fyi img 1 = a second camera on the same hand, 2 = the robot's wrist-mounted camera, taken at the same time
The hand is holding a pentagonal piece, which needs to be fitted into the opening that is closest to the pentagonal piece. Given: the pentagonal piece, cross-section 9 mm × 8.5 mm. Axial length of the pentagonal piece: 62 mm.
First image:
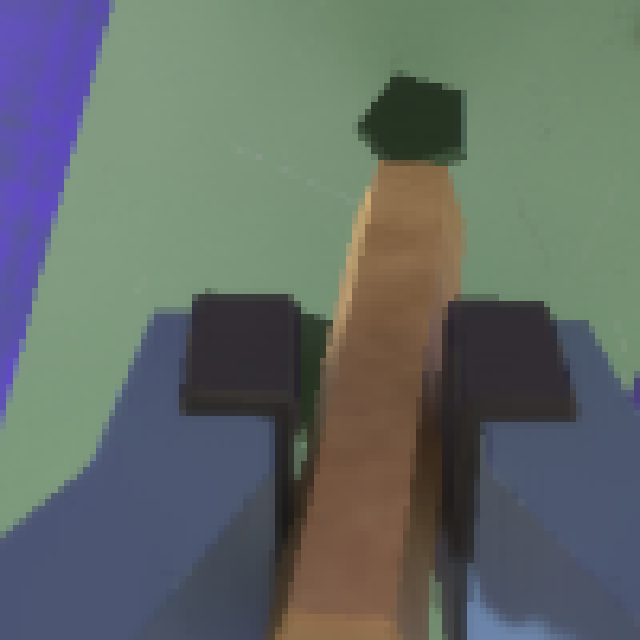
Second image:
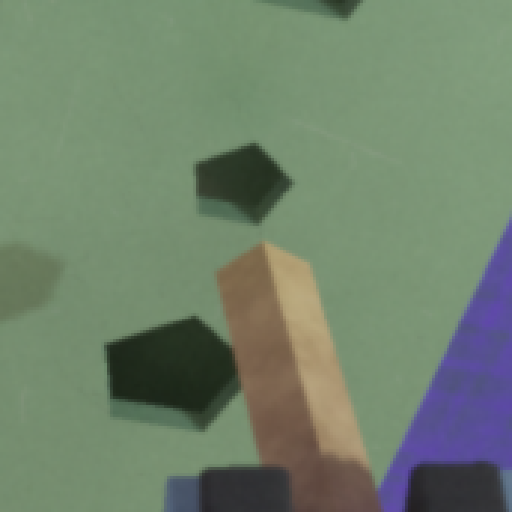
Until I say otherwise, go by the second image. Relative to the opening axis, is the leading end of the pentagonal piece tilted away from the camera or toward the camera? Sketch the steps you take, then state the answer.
If it were straight, the pentagonal piece would be seen about 39° from end-on
It's seen about 41° from end-on
Its tail end leans 41 - 39 = 2° away from the camera, so its leading end points toward the camera
Final answer: toward
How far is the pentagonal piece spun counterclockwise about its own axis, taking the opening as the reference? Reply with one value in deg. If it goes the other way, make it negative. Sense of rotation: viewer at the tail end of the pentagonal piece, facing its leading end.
15
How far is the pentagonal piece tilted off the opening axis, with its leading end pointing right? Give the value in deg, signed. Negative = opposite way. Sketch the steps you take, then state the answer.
Leading end at x=260, y=277
20 mm back along its center line: x=300, y=425
If it were straight, that would be at x=278, y=422
The difference has a component of 21.1 px right
At about 11.63 px/mm, that's 21.1 / 11.63 = 1.8 mm
Its tail end leans asin(1.8 / 20) = 5° that way, so its leading end points left
Final answer: -5
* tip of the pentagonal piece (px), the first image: x=411, y=205
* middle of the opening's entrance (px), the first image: x=416, y=127
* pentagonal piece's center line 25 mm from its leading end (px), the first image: x=389, y=348
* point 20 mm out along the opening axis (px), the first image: x=424, y=225
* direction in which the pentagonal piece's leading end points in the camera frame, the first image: [0.10, -0.36, 0.93]
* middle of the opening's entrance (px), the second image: x=240, y=186
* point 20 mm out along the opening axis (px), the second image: x=254, y=312
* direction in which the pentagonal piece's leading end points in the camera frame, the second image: [-0.12, -0.69, 0.71]
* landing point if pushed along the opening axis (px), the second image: x=249, y=182
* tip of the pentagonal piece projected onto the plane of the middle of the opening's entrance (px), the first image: x=405, y=131
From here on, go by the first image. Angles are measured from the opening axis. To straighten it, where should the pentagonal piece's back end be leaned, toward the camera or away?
It should be leaned away from the camera.
